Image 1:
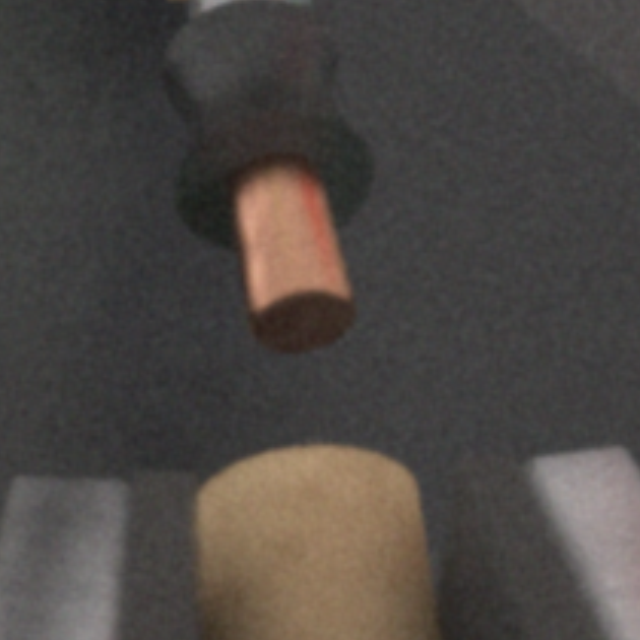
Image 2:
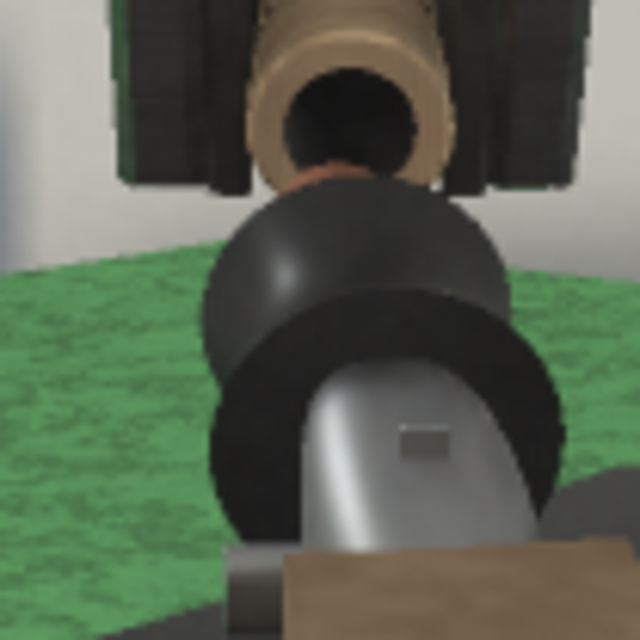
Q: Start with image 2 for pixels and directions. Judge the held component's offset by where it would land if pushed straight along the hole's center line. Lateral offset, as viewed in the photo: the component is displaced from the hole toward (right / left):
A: Left

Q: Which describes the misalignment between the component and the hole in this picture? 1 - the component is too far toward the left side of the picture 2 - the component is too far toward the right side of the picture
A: 1

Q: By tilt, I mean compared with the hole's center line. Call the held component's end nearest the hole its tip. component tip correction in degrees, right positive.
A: 4
